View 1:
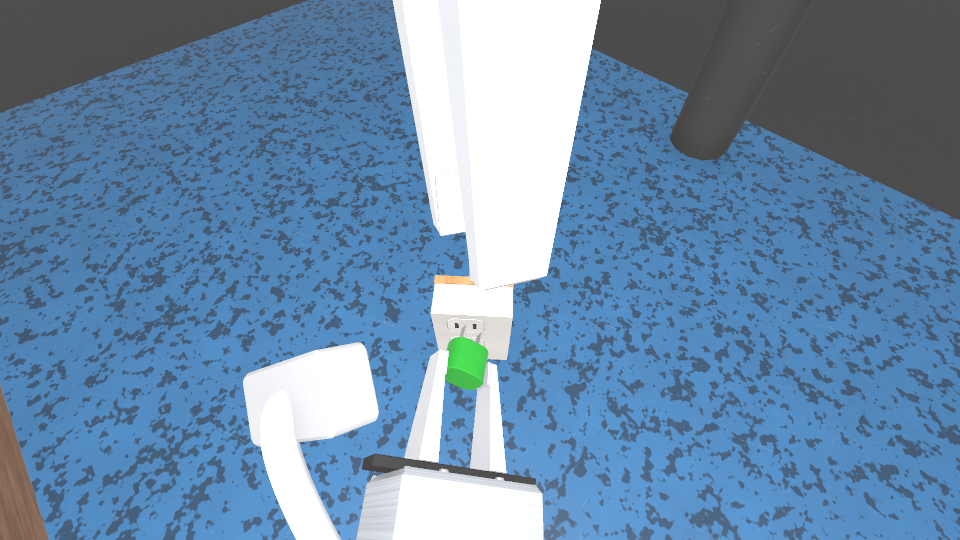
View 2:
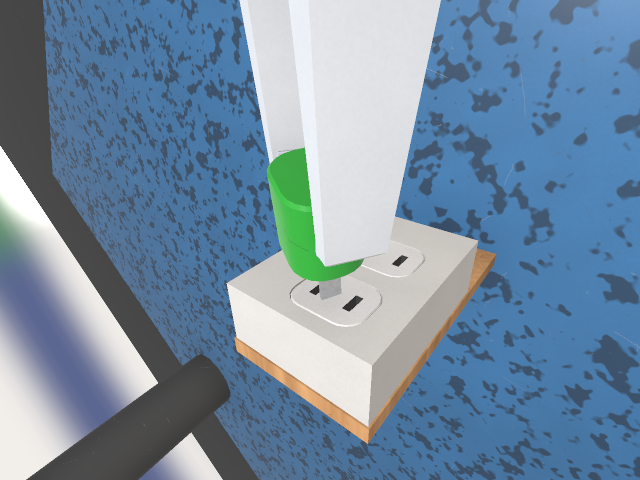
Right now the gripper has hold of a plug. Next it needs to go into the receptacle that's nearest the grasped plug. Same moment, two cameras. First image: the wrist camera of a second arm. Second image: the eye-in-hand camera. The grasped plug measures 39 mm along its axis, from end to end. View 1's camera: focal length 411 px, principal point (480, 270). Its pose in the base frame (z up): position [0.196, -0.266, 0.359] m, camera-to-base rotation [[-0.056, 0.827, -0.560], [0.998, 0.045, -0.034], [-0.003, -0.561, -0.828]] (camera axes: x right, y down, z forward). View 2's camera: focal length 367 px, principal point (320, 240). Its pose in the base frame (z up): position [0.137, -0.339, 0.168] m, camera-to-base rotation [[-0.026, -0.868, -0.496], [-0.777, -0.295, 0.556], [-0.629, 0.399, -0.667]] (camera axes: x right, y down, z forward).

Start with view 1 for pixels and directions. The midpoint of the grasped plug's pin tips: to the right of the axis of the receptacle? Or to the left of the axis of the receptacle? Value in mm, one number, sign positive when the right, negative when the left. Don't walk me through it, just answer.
5.0
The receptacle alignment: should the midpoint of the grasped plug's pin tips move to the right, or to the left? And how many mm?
5.0 mm left
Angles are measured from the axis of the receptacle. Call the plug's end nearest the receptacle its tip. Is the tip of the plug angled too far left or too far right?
Too far right
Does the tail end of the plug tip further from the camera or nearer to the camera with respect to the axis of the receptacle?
Nearer
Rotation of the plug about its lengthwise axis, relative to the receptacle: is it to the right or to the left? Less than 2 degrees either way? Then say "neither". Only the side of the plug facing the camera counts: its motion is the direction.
Right
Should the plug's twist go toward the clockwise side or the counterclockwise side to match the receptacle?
counterclockwise
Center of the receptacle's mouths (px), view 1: (465, 326)
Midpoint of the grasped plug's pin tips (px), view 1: (472, 330)
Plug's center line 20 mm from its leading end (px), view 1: (467, 354)
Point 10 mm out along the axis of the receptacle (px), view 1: (464, 339)
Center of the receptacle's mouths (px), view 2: (335, 295)
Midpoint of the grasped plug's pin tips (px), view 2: (323, 281)
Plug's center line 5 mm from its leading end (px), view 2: (322, 270)
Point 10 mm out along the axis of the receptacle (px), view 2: (335, 268)
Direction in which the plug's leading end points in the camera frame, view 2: [0.06, 0.74, 0.67]
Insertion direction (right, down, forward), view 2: [0.03, 0.87, 0.50]
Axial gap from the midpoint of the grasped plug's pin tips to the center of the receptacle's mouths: 3.0 mm
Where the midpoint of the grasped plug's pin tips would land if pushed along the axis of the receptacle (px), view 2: (323, 289)
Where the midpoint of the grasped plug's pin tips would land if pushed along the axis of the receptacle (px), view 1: (472, 326)
